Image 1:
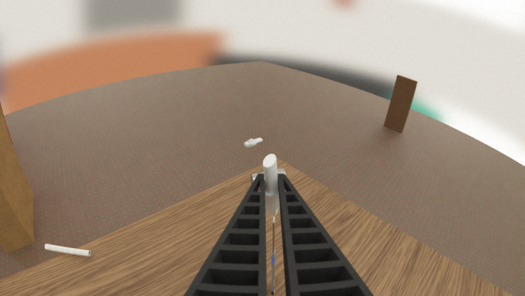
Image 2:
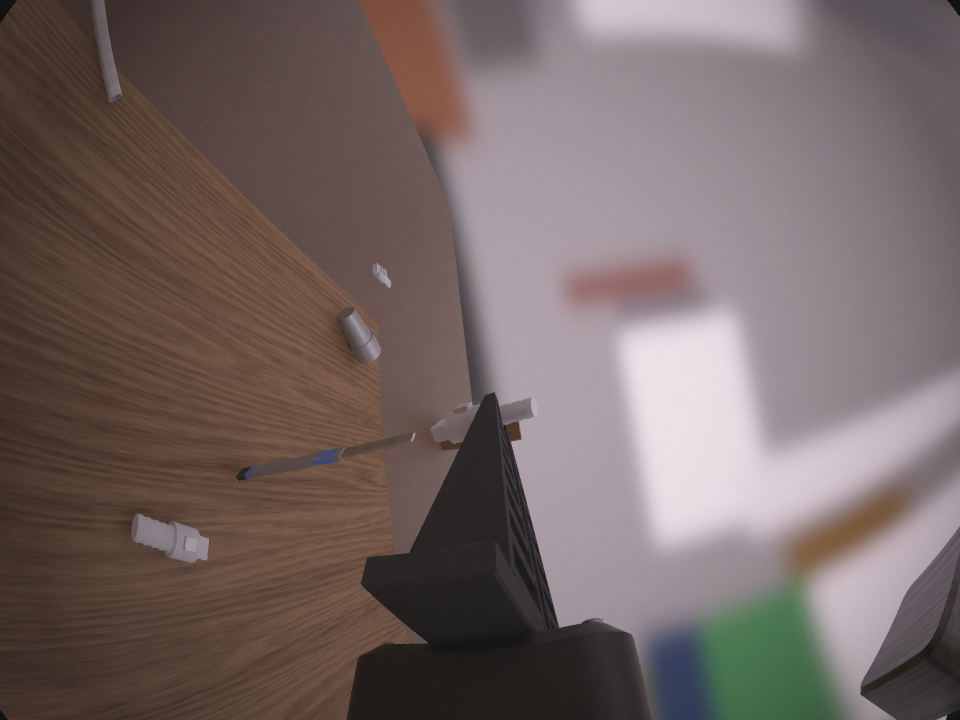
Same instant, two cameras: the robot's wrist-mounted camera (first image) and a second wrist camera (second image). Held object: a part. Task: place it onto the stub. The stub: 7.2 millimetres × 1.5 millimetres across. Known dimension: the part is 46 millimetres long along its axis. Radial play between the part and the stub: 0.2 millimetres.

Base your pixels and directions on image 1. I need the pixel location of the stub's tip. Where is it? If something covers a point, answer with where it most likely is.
x=273, y=219

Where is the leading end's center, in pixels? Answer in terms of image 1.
x=274, y=208

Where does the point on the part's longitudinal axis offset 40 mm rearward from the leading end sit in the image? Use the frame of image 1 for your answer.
x=270, y=168

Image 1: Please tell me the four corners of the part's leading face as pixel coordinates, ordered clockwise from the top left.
x=272, y=201, x=280, y=203, x=275, y=215, x=267, y=213

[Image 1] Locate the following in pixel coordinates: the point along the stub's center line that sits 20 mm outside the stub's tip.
x=274, y=200

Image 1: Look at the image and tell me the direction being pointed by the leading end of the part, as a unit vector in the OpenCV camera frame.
[0.09, 0.81, 0.58]

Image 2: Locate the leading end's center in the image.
x=437, y=431

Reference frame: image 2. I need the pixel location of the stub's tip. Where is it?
x=413, y=436

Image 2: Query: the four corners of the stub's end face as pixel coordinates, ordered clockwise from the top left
x=414, y=431, x=416, y=434, x=412, y=442, x=411, y=440

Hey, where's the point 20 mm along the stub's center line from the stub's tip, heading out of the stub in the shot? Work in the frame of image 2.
x=453, y=427

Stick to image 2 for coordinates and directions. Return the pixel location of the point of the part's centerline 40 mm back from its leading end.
x=520, y=410

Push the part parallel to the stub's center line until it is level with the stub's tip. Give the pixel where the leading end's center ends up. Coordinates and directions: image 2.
x=413, y=437

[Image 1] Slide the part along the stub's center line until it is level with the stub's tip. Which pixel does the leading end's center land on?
x=273, y=219

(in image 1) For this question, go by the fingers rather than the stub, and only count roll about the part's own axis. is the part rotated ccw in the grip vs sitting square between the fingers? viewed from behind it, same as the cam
no

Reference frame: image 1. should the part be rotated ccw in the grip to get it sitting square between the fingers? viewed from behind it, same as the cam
yes

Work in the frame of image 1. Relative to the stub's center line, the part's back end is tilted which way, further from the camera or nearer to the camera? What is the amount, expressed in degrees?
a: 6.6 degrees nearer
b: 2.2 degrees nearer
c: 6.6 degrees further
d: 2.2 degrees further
a

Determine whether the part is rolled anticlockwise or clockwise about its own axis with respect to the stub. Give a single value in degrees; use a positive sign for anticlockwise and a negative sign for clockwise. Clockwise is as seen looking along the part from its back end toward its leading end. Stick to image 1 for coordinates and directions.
-14.2

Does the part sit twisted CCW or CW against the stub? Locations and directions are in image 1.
It sits twisted 14.2° CW.

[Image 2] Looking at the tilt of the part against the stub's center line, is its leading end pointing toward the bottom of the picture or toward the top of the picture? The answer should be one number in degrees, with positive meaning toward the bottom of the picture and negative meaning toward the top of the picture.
-0.4

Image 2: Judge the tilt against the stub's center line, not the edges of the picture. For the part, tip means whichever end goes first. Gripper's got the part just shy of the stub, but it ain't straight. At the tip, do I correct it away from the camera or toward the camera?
Toward
